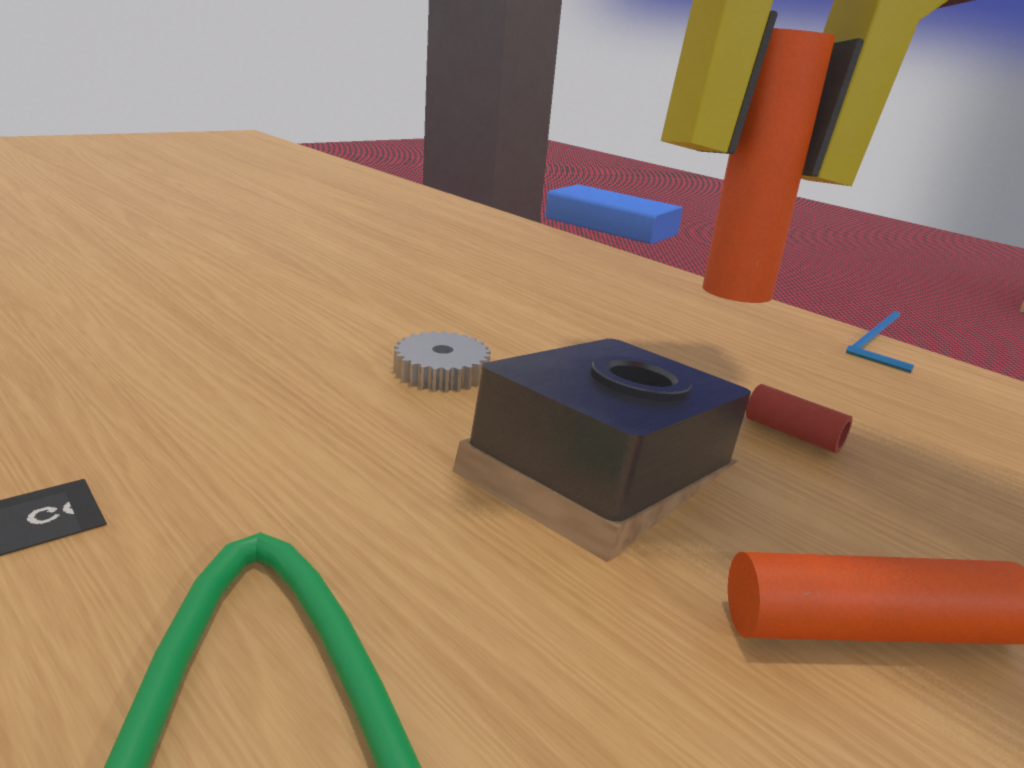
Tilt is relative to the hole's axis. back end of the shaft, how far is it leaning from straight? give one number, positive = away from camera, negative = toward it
-5°

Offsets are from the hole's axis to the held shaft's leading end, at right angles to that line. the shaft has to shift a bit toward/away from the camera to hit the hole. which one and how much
away, 3.0 mm

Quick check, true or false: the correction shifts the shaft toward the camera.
False

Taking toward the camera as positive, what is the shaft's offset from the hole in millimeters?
3.0 mm

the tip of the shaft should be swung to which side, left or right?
left

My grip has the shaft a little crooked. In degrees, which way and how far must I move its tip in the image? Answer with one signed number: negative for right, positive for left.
3°

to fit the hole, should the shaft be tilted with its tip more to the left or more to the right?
left

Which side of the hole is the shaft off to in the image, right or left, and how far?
Right, 18.2 mm

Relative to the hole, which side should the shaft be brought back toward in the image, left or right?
Left
